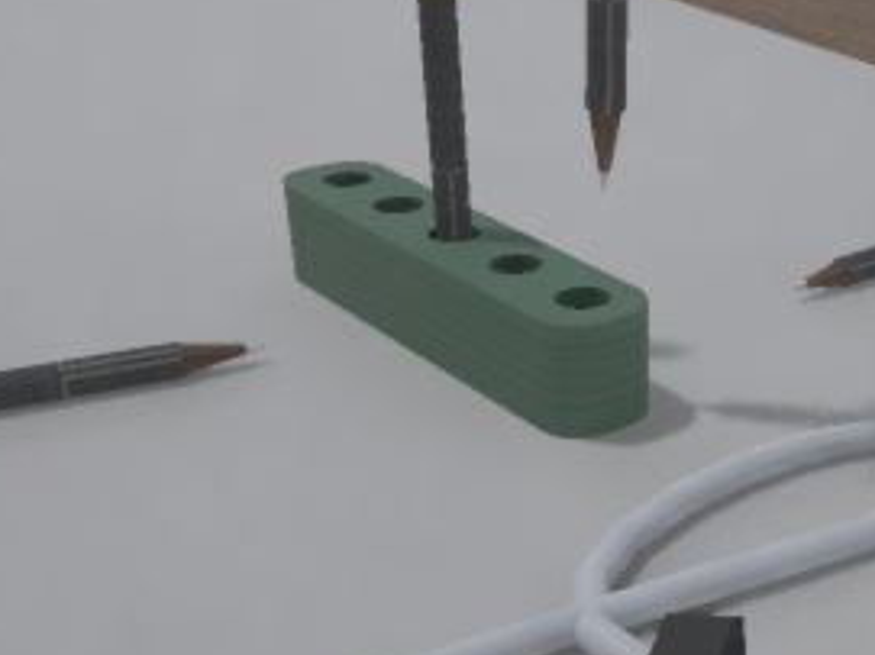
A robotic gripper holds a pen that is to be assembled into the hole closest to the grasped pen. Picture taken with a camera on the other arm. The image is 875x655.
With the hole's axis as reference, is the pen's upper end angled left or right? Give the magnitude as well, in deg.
right, 2 degrees
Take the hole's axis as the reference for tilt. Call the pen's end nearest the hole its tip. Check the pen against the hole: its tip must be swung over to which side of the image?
Right
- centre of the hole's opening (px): [582, 297]
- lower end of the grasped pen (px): [604, 190]
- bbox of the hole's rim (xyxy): [553, 286, 611, 309]
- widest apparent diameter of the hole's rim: 58 px
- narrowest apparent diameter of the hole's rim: 22 px
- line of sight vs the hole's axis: 67 degrees
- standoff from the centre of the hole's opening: 21 mm
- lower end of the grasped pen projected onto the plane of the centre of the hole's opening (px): [606, 289]
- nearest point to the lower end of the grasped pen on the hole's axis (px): [579, 198]
